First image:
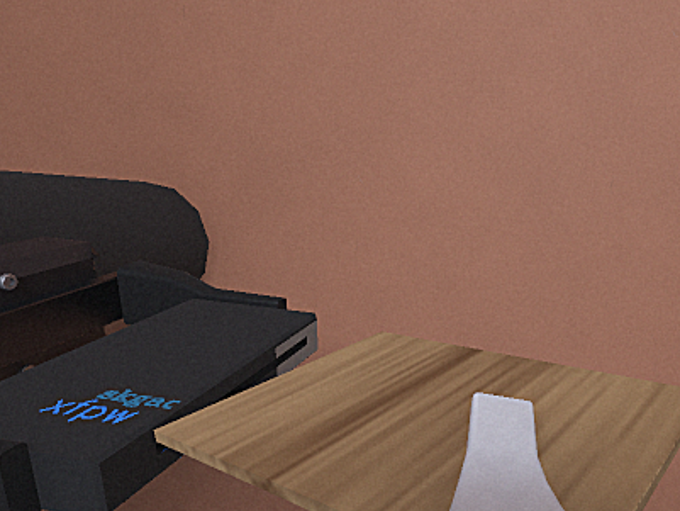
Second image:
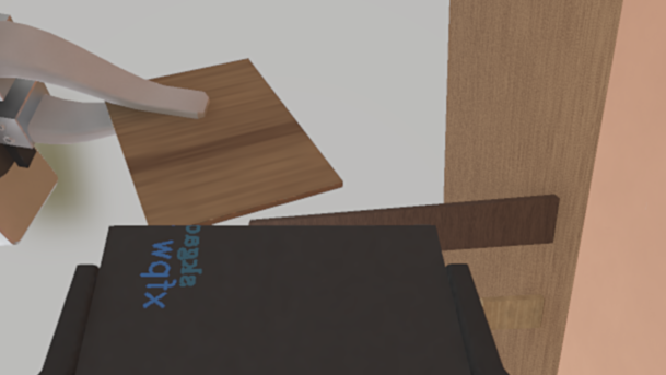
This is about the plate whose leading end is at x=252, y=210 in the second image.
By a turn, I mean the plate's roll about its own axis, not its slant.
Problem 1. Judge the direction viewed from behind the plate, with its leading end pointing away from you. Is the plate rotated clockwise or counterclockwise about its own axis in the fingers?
counterclockwise

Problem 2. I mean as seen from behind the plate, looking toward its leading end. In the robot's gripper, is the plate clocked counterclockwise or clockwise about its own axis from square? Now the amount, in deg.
3 degrees counterclockwise
